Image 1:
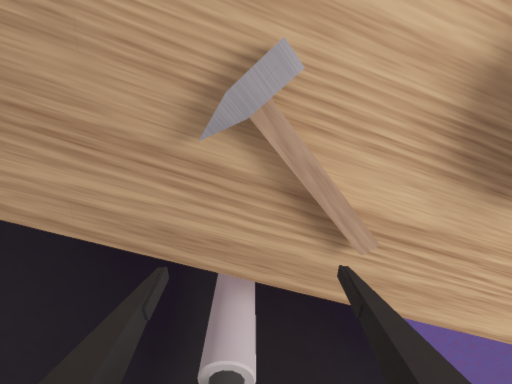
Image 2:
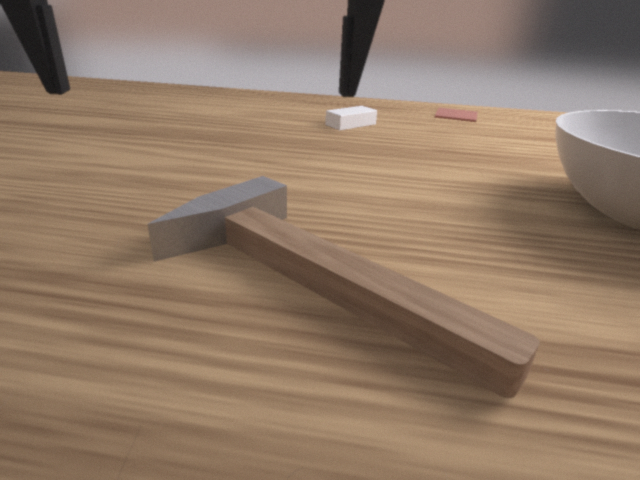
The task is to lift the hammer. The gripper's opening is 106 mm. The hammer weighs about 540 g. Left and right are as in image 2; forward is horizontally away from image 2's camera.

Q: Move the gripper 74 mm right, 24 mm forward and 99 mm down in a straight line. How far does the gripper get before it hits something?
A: All the way
